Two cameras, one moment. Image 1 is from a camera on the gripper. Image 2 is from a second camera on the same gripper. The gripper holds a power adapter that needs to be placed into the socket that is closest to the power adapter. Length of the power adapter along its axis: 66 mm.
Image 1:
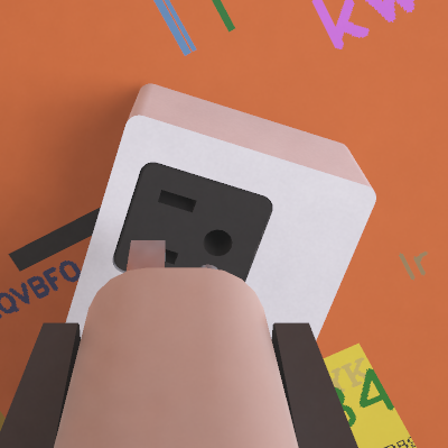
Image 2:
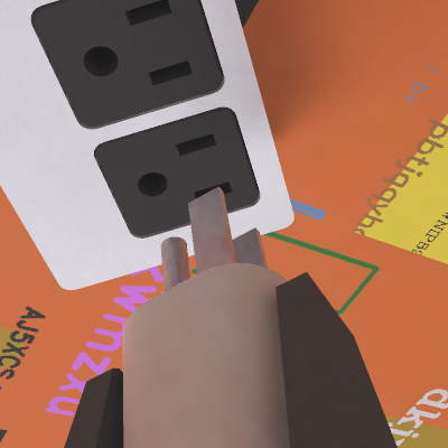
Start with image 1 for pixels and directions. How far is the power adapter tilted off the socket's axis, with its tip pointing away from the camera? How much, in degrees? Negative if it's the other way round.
+3.0

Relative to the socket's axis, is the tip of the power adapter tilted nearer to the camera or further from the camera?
Further

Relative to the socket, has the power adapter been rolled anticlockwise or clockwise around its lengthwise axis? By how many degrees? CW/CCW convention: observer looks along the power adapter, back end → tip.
Anticlockwise, 17.4 degrees

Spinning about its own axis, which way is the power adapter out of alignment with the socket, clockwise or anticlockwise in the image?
It's out anticlockwise.

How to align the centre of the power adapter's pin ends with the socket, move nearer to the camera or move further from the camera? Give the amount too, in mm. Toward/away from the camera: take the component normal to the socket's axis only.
0.0 mm

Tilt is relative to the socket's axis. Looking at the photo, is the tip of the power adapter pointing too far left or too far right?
It's pointing too far left.
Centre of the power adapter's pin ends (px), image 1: (176, 275)
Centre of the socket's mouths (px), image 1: (191, 234)
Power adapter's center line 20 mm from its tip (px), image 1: (176, 332)
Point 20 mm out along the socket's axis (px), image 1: (188, 282)
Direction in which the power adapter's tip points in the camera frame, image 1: [0.00, -0.23, 0.97]
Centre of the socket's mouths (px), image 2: (180, 176)
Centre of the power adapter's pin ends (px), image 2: (200, 229)
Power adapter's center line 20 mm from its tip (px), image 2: (213, 321)
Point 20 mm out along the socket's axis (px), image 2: (190, 244)
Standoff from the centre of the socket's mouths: 17.5 mm
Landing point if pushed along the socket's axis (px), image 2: (190, 170)
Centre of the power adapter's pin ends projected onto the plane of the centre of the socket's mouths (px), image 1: (179, 233)

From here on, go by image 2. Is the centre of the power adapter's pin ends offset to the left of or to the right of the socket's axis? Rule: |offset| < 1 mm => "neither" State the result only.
Right

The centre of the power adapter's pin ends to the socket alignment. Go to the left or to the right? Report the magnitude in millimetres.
Left, 2.2 mm
